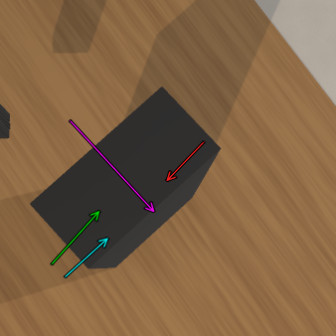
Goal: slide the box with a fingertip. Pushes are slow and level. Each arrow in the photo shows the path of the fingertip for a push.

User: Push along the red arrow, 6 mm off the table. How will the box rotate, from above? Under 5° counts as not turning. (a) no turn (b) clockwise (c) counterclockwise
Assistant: a
